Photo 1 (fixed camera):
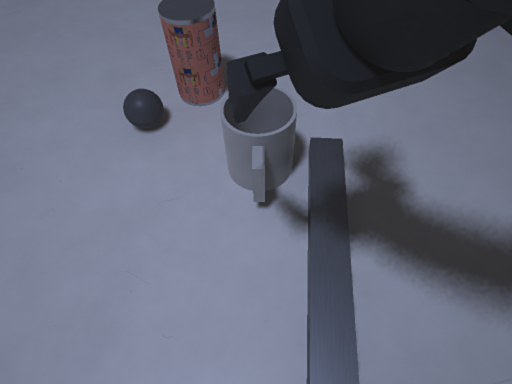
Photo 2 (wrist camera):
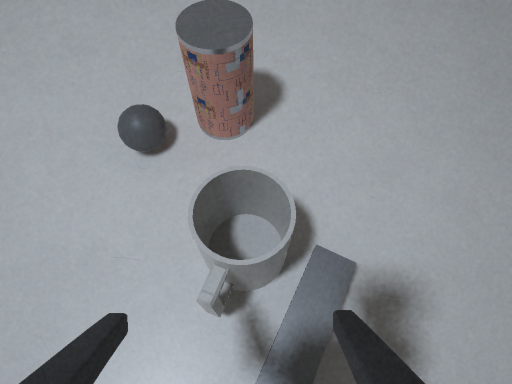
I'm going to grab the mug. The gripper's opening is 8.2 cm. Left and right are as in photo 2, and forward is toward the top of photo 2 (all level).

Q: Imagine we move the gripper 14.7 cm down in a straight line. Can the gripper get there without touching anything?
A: No
